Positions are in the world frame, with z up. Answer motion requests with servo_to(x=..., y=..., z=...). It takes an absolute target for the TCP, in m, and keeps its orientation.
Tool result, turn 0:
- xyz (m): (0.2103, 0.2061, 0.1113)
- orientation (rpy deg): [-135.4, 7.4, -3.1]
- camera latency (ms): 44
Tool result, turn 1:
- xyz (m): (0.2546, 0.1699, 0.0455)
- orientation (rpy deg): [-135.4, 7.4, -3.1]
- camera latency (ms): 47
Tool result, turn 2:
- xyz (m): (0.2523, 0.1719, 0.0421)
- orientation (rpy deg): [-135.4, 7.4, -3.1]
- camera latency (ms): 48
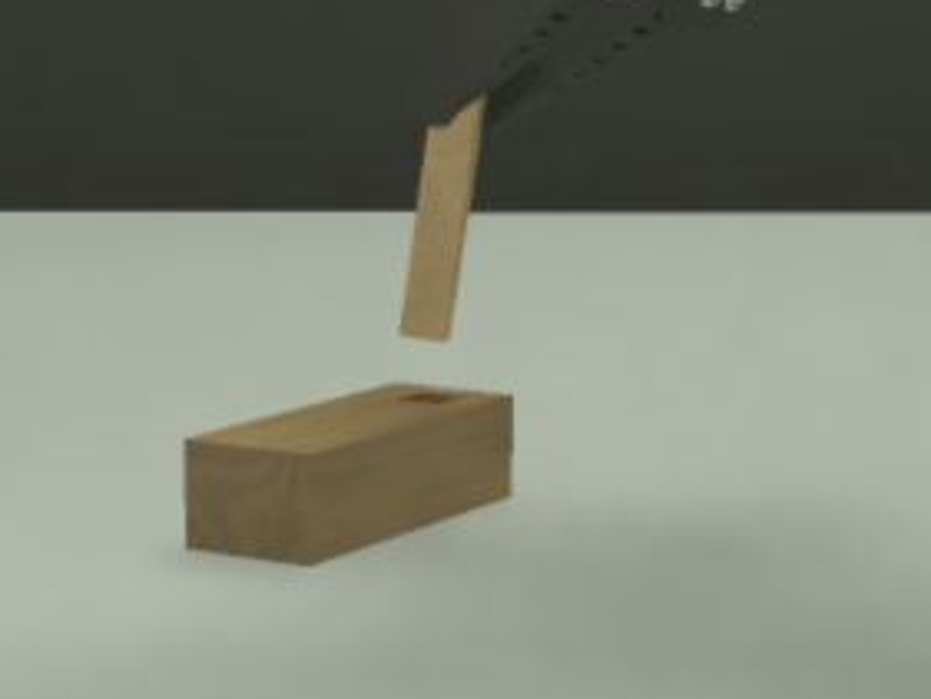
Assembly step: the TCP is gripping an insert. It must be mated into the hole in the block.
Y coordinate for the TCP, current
0.1719
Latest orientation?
[-135.4, 7.4, -3.1]
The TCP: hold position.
servo_to(x=0.2523, y=0.1719, z=0.0421)
